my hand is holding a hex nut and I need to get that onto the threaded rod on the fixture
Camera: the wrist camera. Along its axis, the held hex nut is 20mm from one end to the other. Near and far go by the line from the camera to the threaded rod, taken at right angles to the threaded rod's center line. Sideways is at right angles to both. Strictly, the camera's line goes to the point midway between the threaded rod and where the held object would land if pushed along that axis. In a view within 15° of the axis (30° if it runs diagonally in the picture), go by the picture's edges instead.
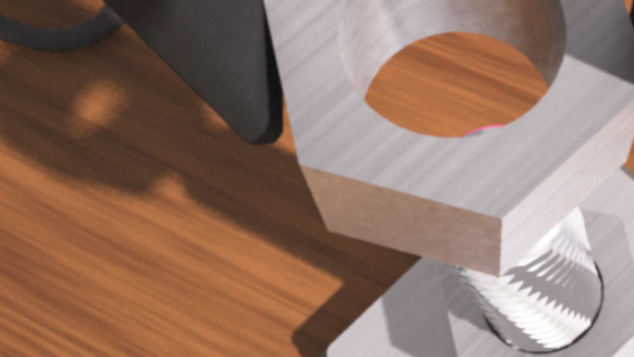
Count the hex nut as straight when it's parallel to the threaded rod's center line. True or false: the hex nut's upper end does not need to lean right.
true
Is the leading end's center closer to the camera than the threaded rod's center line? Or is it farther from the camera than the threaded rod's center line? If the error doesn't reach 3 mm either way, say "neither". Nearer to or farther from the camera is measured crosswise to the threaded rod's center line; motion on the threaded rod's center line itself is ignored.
neither
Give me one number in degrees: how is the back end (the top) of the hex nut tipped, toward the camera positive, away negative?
+5°
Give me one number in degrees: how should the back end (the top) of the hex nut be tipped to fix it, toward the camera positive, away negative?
-5°
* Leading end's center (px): (457, 118)
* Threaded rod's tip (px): (493, 192)
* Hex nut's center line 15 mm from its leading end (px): (454, 58)
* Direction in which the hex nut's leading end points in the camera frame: [0.01, 0.26, 0.97]
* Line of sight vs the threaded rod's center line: 25°
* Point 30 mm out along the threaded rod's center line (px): (448, 97)
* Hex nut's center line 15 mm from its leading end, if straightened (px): (429, 57)
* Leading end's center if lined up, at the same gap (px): (458, 117)
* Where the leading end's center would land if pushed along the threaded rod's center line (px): (493, 193)
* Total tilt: 11°
